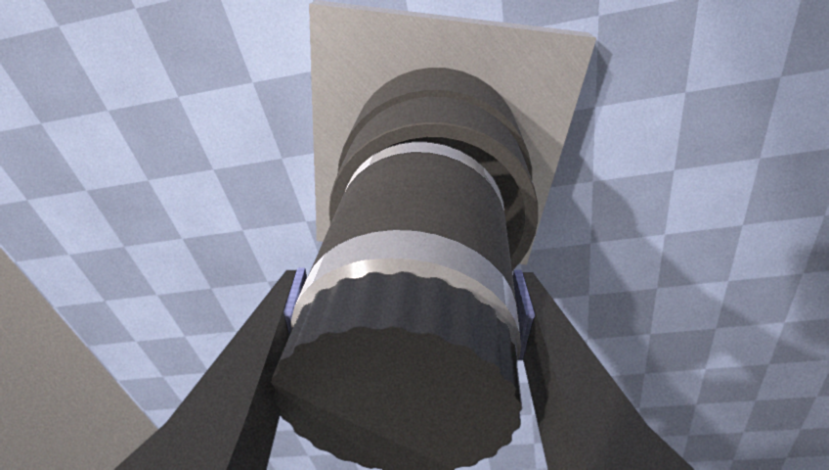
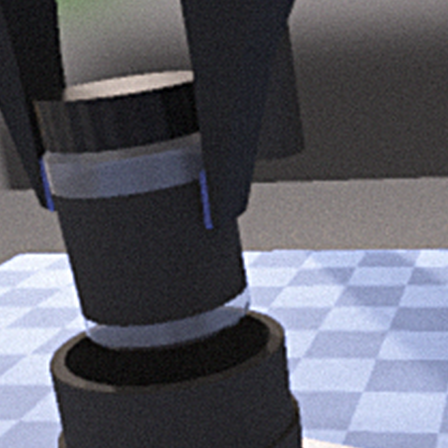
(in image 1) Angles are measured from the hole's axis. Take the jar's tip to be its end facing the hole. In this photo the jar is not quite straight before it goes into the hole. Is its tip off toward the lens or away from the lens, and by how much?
Toward the lens, 2.2°
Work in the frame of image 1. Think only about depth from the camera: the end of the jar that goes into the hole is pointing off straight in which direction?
Toward the camera
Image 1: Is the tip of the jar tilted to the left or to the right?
The tip is tilted to the right.
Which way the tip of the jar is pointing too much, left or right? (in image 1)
It points too much to the right.
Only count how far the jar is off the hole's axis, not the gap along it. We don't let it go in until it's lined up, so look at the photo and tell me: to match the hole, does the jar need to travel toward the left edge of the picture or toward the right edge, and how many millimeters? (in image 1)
Toward the right edge, 2.8 mm
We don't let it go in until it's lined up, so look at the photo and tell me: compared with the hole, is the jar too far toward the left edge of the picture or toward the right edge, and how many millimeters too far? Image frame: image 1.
Toward the left edge, 2.8 mm
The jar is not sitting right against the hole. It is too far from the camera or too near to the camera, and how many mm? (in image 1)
Too near to the camera, by 6.2 mm.
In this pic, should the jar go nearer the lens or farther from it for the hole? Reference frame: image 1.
Farther
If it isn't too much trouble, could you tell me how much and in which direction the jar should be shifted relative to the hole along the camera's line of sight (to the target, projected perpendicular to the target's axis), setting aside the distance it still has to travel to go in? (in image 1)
6.2 mm away from the camera
